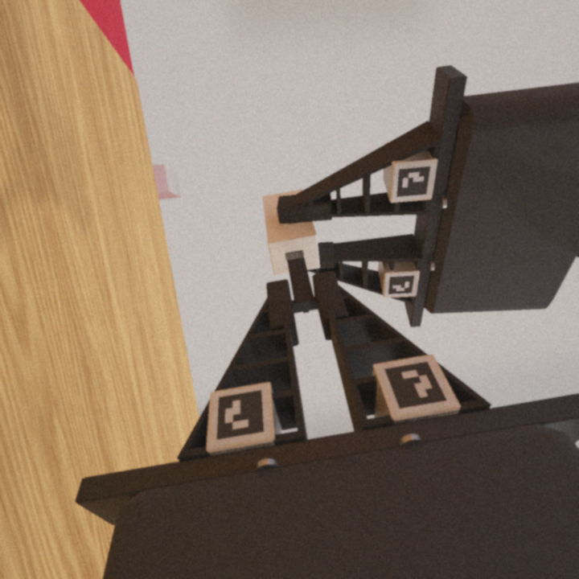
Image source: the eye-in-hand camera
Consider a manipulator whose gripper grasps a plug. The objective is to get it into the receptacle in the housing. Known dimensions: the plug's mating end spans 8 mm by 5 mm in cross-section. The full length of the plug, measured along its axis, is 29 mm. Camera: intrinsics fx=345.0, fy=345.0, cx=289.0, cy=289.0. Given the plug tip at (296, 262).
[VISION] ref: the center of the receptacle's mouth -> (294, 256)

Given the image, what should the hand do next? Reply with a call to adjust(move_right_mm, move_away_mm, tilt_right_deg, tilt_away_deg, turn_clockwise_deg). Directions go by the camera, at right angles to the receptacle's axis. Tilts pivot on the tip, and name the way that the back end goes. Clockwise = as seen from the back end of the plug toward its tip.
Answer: adjust(0.0, 0.0, 0, 0, 0)
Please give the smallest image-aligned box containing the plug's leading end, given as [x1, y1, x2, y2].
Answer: [286, 256, 305, 268]
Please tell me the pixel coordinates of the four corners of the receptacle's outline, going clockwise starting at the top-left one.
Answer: (284, 252), (303, 249), (304, 259), (286, 262)
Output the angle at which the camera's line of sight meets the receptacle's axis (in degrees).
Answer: 36.4 deg
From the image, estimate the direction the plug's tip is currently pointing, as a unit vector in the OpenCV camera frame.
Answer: [-0.11, -0.66, 0.74]
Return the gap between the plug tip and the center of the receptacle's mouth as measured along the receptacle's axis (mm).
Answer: 5.1 mm
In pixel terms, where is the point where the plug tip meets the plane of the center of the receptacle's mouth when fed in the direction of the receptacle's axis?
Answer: (294, 256)
